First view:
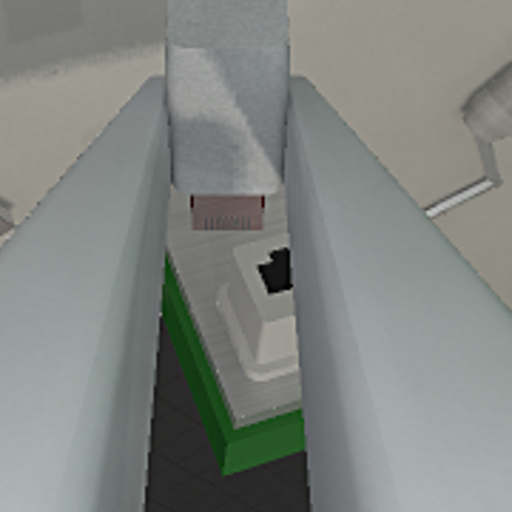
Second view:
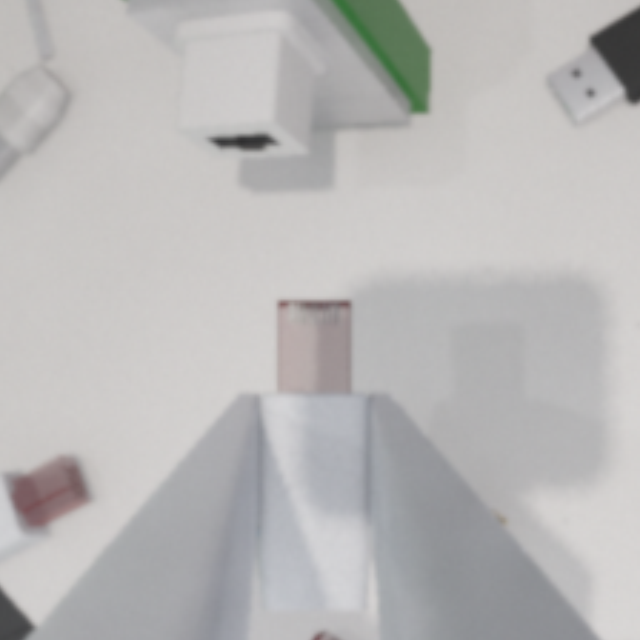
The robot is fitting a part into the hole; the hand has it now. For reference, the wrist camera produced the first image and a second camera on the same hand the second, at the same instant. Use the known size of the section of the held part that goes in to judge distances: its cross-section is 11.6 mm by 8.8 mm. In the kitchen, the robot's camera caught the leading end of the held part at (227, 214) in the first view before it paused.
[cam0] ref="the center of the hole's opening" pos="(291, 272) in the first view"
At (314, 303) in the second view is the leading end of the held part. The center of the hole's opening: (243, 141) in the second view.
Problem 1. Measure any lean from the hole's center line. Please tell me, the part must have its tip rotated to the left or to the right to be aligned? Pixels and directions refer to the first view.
To the left.
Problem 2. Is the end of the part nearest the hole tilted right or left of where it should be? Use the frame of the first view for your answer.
right
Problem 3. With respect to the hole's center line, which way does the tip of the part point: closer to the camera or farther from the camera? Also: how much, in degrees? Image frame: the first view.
2.1° farther
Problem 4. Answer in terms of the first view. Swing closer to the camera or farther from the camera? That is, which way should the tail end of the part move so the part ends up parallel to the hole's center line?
Farther
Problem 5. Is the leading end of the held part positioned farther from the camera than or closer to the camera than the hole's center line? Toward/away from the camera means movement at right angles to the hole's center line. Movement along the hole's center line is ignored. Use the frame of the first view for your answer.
Closer
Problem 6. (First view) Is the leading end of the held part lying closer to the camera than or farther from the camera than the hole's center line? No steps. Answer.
Closer
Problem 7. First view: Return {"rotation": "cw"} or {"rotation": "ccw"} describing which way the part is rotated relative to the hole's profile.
{"rotation": "cw"}
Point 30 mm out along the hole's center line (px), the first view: (309, 176)
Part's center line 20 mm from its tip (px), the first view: (227, 141)
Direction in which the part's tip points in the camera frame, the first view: [0.00, 0.63, 0.77]
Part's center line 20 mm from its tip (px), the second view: (314, 428)
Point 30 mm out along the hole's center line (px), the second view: (230, 311)
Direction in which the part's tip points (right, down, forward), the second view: [0.00, -1.00, 0.08]
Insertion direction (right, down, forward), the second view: [0.06, -1.00, 0.06]
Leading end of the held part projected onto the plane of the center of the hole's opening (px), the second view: (325, 130)
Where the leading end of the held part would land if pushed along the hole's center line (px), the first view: (217, 306)
